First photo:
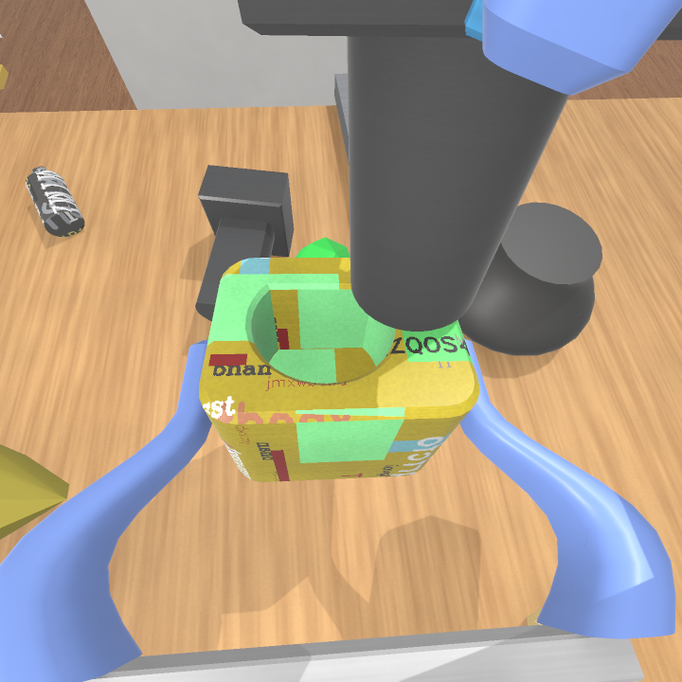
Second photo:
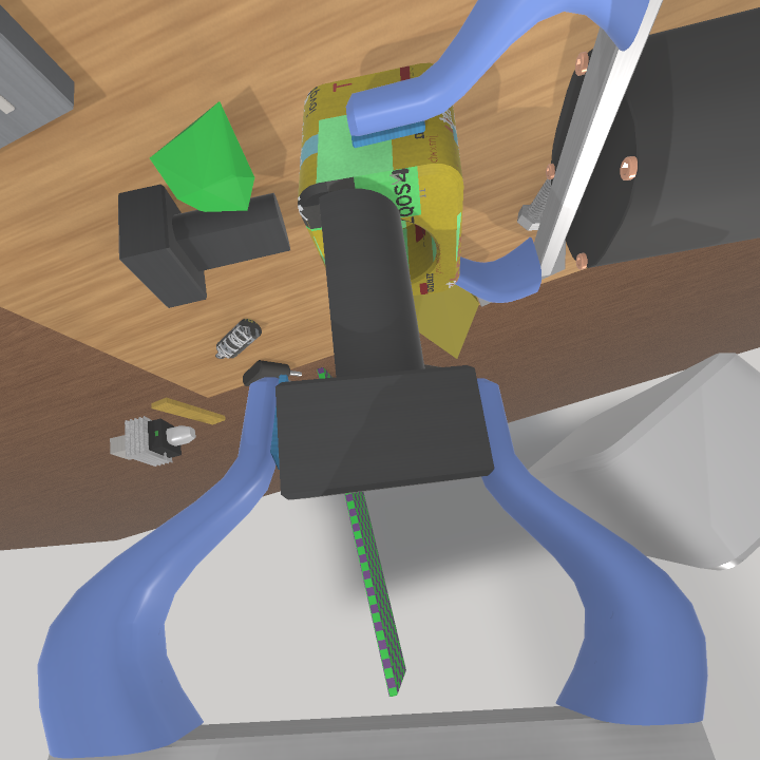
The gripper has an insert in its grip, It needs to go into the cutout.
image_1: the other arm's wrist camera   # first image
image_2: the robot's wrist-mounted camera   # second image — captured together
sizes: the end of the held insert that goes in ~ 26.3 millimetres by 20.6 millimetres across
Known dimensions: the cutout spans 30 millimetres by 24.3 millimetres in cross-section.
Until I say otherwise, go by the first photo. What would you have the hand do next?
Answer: Swing the insert's tail end 4.5 deg right and 6.0 deg to the far side, pivoting on its tip. Turn it 13.8 deg counterclockwise, as seen from its tail end. Move the insert 17 mm left and 11 mm to the near side. Then slide it straight in.
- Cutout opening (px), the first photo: (324, 318)
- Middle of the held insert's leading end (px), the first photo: (411, 280)
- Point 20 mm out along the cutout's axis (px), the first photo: (327, 236)
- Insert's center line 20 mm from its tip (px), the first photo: (429, 198)
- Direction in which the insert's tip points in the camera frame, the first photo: [0.05, 0.52, 0.86]
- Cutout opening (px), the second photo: (387, 258)
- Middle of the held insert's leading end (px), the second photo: (350, 226)
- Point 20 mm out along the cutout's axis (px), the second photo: (389, 315)
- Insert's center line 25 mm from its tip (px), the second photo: (361, 313)
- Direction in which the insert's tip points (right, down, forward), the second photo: [-0.12, -0.96, 0.26]
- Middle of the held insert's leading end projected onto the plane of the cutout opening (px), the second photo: (350, 215)
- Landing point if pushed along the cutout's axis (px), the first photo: (408, 293)
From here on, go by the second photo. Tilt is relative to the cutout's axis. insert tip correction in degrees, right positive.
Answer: 5.6
